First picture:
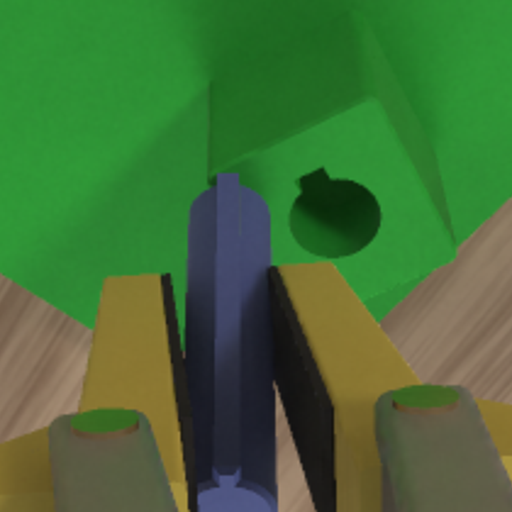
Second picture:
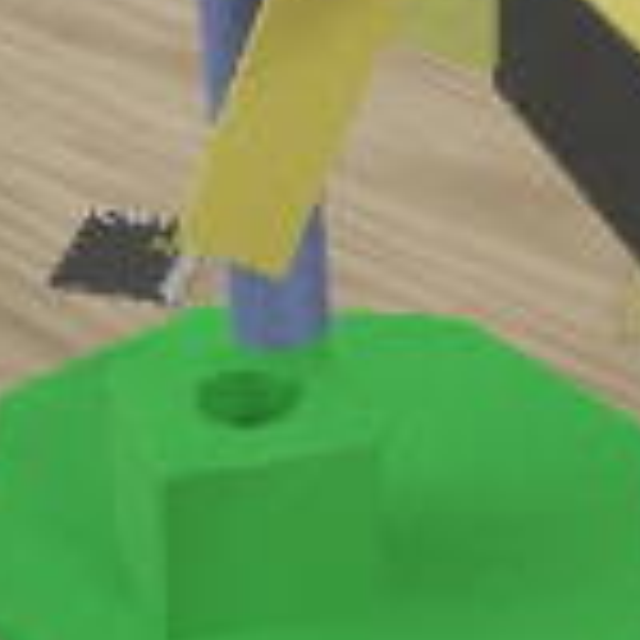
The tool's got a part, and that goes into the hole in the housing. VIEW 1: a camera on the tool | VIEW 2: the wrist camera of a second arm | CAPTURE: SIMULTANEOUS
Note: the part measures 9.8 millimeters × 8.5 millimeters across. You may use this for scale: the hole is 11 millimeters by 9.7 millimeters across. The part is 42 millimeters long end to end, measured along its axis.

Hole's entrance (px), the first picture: (334, 219)
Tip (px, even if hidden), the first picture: (229, 214)
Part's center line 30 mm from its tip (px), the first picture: (228, 418)
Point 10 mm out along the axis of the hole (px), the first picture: (341, 272)
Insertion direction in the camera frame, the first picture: [-0.02, -0.66, 0.75]
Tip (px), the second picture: (275, 332)
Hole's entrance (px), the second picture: (244, 398)
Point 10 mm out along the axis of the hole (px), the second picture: (244, 310)
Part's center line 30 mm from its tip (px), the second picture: (248, 57)
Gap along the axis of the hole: 0.5 mm
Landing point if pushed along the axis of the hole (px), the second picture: (275, 337)
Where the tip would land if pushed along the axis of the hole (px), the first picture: (229, 212)
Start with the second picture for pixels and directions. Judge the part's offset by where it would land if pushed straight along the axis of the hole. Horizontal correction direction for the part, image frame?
left
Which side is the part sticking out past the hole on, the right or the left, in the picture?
right
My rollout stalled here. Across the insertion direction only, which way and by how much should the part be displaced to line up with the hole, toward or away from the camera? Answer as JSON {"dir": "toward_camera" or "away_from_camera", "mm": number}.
{"dir": "toward_camera", "mm": 10.7}
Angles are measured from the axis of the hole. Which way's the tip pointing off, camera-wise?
Toward the camera.
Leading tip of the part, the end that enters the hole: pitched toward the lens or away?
Toward the lens
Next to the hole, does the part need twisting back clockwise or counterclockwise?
counterclockwise
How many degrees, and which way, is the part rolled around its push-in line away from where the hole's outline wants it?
27.6° clockwise.
